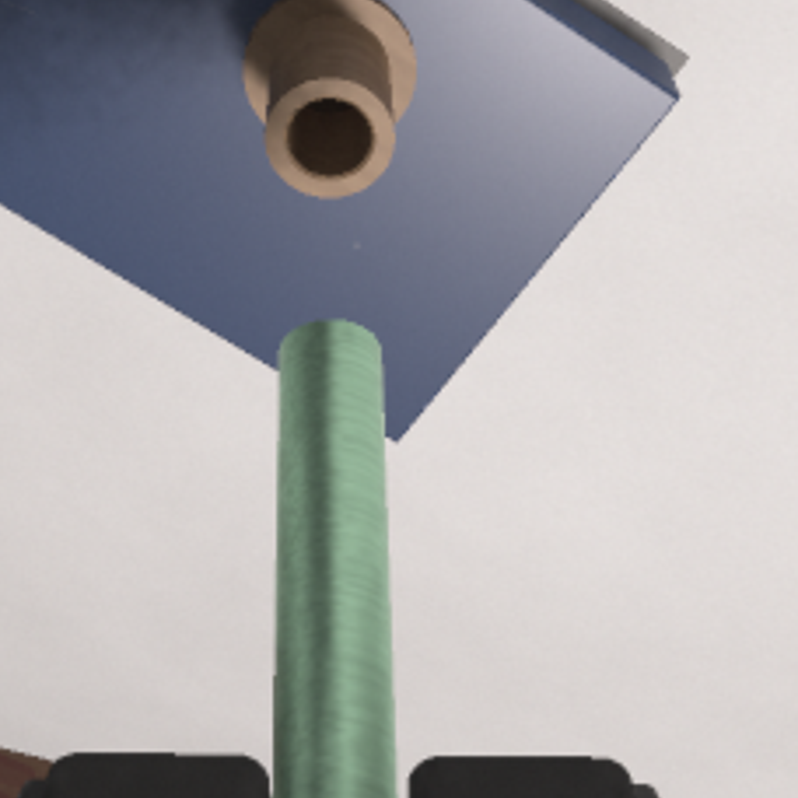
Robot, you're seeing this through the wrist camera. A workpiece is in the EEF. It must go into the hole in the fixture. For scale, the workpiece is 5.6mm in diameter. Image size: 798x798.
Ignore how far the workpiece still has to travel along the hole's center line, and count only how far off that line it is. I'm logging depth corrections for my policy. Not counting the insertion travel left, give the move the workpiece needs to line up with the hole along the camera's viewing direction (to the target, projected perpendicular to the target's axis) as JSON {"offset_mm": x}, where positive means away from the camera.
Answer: {"offset_mm": 1.7}
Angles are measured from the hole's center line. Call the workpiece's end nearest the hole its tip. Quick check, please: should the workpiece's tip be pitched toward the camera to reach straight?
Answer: No
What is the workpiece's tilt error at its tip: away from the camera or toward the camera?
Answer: The tip is off by 19° toward the camera.
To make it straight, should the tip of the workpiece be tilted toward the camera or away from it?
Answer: The tip should be tilted 19° away from the camera.
